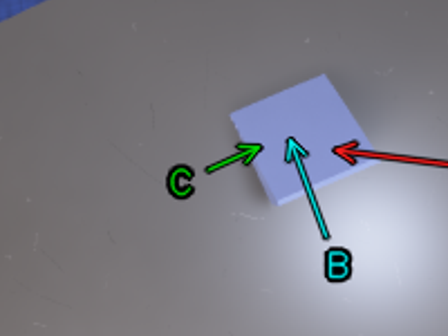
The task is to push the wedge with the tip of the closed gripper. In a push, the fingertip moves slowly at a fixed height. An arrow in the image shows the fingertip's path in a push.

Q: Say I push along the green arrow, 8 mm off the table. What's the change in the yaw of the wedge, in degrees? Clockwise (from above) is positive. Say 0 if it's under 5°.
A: 9

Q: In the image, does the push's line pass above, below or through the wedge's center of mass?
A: Above it

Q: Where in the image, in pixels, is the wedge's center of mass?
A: (307, 149)

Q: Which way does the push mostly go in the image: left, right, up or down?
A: right

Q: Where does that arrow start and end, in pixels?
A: From (208, 170) to (258, 147)
